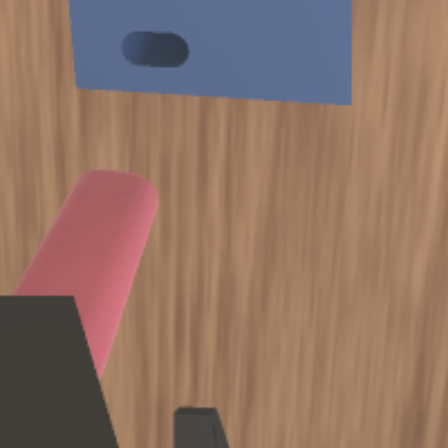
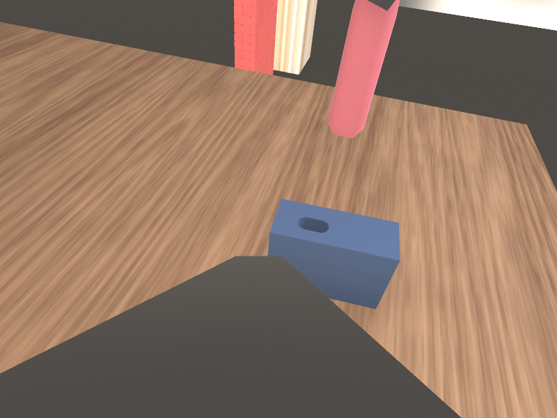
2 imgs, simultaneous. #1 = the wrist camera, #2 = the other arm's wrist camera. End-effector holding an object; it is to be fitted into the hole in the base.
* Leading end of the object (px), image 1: [120, 182]
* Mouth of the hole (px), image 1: [154, 49]
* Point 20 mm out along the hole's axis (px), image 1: [136, 91]
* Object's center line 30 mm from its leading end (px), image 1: [73, 289]
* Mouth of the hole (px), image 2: [313, 224]
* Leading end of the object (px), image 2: [342, 134]
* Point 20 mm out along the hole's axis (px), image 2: [319, 193]
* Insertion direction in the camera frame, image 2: [-0.07, 0.72, 0.69]
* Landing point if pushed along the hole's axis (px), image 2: [321, 226]
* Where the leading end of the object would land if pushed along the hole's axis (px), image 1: [173, 50]
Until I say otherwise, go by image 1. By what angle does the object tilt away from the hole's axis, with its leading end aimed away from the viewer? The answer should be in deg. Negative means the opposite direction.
+7
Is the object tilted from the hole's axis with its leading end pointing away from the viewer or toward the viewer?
Away
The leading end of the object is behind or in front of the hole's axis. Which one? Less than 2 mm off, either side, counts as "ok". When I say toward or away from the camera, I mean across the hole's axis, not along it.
ok
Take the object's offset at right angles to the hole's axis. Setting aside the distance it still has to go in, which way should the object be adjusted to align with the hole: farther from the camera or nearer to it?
Farther
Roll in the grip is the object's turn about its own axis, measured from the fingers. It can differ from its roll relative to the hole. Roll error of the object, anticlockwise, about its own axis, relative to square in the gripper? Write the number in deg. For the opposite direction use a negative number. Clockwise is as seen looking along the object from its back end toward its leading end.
0
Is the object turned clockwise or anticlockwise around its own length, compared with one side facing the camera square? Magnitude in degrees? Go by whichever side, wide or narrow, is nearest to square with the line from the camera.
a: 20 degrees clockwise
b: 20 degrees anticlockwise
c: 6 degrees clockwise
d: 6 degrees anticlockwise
b
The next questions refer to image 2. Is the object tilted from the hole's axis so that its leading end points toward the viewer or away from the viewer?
Toward
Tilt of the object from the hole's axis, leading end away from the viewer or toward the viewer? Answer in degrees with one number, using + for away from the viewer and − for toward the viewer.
-7
